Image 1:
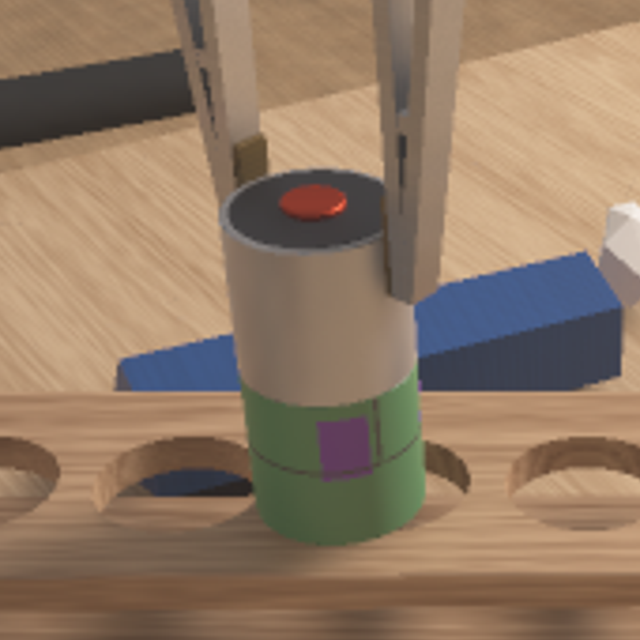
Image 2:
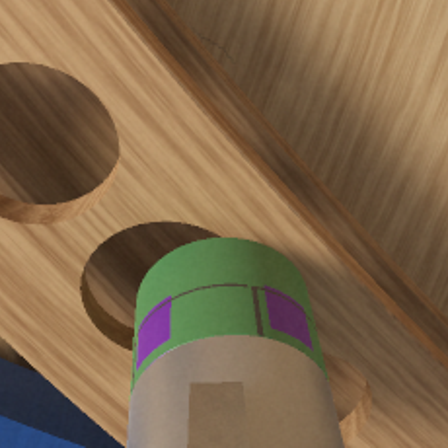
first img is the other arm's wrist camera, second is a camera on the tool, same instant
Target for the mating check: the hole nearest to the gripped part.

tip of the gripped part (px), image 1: [341, 496]
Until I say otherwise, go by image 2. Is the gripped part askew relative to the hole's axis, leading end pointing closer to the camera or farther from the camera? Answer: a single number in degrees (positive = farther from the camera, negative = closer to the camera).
0.2
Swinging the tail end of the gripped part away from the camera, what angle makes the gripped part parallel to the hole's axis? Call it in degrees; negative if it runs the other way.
0.2
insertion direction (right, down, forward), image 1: [-0.05, 0.83, 0.56]
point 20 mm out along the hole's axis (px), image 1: [379, 374]
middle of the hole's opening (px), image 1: [386, 482]
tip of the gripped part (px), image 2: [222, 306]
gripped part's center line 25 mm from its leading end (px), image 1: [328, 359]
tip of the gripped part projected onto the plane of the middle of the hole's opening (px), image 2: [222, 301]
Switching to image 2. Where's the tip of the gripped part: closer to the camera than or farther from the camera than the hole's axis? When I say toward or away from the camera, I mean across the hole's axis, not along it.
farther
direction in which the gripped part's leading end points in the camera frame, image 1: [-0.04, 0.82, 0.58]
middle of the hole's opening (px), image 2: [167, 293]
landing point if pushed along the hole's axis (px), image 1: [342, 502]
